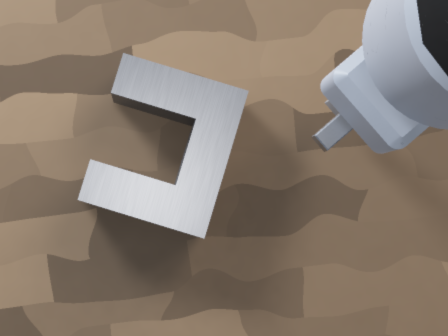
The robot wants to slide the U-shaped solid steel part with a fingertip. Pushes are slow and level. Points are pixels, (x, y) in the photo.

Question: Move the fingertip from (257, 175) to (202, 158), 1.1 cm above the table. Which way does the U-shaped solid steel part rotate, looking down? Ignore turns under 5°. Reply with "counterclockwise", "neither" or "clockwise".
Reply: neither
